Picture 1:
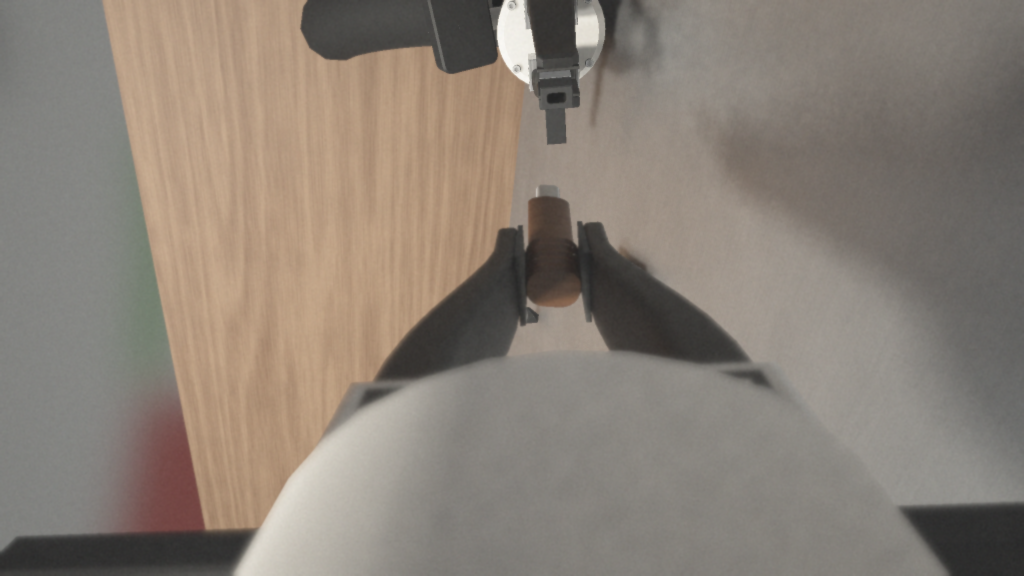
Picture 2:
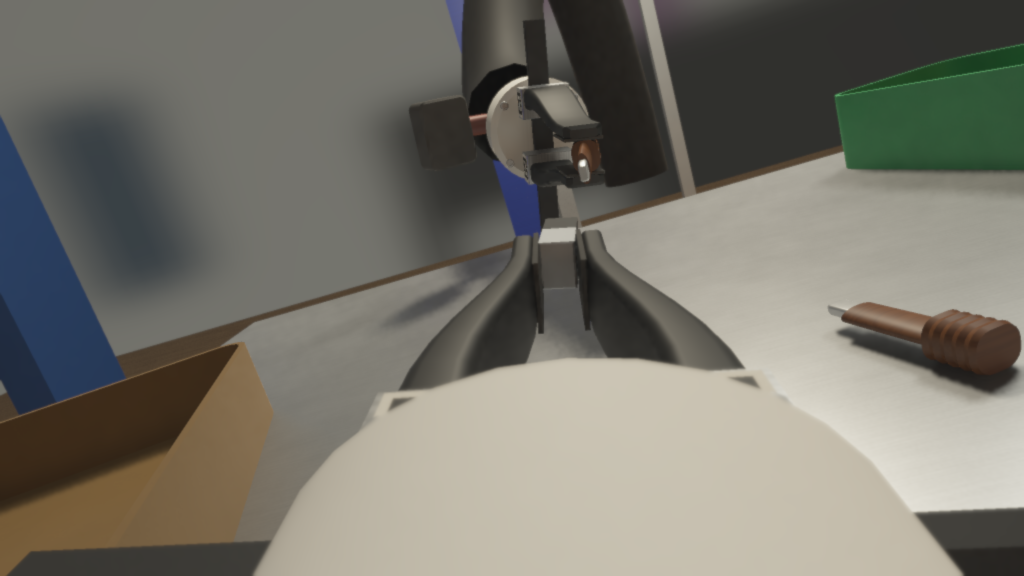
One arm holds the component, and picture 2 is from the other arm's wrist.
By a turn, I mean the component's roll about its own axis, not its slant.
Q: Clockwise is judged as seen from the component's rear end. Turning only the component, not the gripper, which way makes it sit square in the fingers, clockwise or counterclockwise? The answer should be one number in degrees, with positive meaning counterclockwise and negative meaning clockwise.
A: 8.6
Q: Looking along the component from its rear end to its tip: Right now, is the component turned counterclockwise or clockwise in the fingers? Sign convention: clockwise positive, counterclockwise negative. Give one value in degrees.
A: 8.6
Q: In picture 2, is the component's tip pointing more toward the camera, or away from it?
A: Toward
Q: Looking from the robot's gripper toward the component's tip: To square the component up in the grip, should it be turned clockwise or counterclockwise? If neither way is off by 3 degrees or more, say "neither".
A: Counterclockwise
